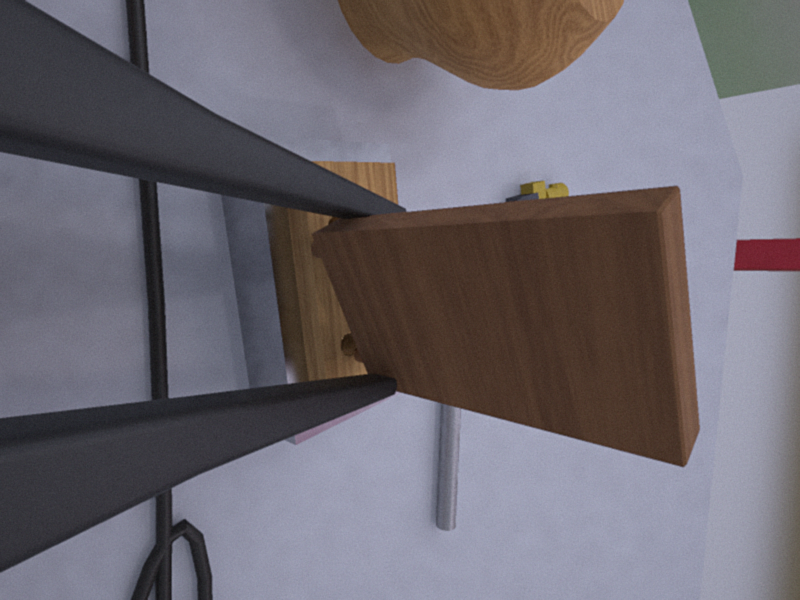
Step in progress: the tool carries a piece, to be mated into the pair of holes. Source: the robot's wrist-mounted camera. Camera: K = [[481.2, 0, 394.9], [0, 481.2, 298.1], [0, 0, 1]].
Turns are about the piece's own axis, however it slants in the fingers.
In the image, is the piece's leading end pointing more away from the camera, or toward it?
Away
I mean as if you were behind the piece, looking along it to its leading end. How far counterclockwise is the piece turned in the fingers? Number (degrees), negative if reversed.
31
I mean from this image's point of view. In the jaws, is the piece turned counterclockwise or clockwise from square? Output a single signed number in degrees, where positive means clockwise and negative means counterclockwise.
-31
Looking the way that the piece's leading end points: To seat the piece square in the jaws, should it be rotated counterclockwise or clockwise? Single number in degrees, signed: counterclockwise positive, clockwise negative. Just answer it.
-31
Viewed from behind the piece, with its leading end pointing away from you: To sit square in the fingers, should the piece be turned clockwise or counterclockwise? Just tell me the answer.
Clockwise
